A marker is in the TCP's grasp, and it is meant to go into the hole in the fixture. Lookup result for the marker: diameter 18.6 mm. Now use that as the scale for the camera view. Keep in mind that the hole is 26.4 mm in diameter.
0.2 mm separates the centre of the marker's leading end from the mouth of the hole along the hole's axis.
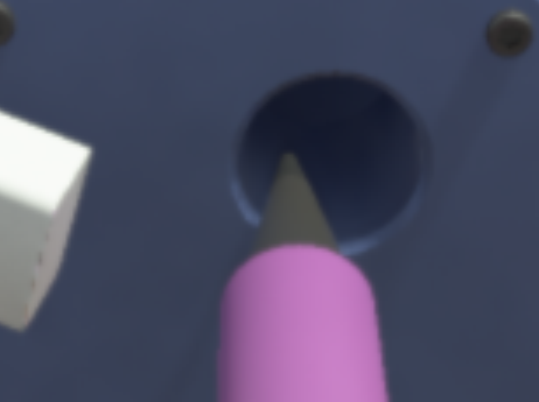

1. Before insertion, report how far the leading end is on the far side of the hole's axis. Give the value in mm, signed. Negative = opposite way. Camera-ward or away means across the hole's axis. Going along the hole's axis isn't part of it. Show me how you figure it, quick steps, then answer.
Leading end at [288, 159], hole at [330, 166]
Gap along the axis ≈ 0.2 mm
Pushed straight in, it lands at [288, 158]
Its miss has a component of 12.0 px nearer to the camera
Scale that way ≈ 6.42 px/mm
Offset = 12.0 / 6.42 = 1.9 mm
Answer: -1.9

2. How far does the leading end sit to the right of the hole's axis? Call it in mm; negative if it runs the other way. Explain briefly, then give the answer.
Leading end at [288, 159], hole at [330, 166]
Gap along the axis ≈ 0.2 mm
Pushed straight in, it lands at [288, 158]
Its miss has a component of 41.6 px to the left
Scale that way ≈ 7.08 px/mm
Offset = 41.6 / 7.08 = 5.9 mm
Answer: -5.9

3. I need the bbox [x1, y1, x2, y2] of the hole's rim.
[238, 80, 423, 248]

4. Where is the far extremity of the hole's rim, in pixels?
[336, 248]

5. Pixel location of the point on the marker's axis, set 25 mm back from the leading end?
[293, 244]

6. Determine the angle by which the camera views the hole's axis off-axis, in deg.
26

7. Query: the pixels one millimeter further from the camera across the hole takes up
6.4

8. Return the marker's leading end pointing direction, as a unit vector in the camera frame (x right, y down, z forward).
[0.00, -0.57, 0.82]

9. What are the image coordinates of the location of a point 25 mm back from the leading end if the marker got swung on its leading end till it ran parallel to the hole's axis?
[293, 244]
